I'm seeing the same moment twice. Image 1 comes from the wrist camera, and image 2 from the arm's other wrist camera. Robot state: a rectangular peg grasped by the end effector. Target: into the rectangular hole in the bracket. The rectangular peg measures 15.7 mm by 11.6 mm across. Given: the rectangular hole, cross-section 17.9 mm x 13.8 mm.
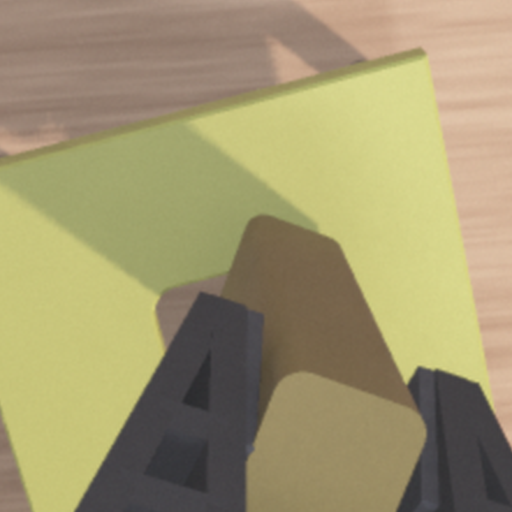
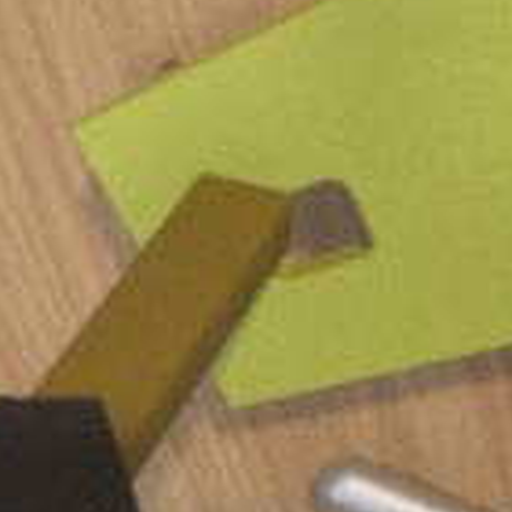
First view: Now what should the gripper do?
Tilt the rectangular peg's back end 4.8° away from the viewer, pivoting on its tip. Turn it 34.0° anticlockwise, as seen from its back end. Shift the rectangular peg 7.1 mm to the left and 6.6 mm away from the viewer. Then push it straight in.
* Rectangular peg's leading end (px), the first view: (275, 291)
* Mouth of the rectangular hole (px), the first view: (224, 353)
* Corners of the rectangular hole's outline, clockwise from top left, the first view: (148, 295), (264, 265), (299, 409), (186, 437)
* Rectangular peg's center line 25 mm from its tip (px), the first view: (286, 339)
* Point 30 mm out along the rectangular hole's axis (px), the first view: (237, 442)
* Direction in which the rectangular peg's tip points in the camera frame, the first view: [0.01, -0.35, 0.94]
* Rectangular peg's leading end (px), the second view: (241, 215)
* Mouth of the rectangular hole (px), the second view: (304, 234)
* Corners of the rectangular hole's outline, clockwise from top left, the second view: (233, 215), (341, 174), (378, 255), (272, 288)
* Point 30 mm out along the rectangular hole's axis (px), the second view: (238, 352)
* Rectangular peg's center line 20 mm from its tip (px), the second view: (185, 294)
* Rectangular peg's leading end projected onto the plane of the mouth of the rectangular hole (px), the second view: (247, 206)
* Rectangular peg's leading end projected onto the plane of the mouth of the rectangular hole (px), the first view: (274, 286)
